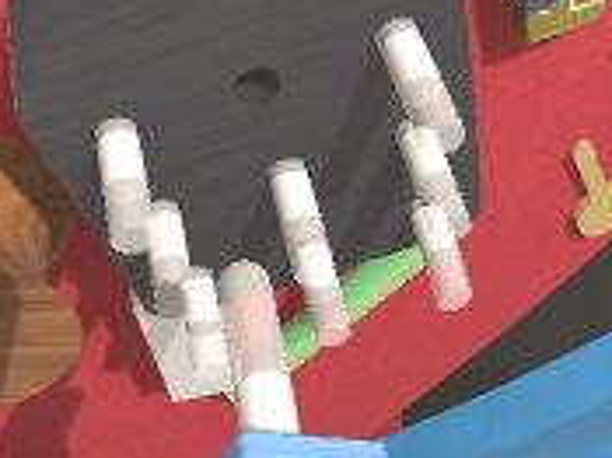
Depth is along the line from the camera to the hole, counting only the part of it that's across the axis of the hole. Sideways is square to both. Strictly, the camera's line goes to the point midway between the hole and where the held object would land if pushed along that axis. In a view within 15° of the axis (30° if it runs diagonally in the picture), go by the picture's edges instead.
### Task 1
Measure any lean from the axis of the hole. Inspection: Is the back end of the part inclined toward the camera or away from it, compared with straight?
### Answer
The back end is inclined 7° toward the camera.

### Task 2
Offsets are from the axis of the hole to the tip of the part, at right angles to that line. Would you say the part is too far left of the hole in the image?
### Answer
Yes

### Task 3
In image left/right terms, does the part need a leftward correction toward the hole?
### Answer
No

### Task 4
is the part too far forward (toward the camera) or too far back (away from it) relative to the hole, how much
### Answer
too far forward, 6.9 mm

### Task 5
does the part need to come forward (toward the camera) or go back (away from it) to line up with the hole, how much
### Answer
back, 6.9 mm

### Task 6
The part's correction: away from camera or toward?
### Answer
Away from the camera.
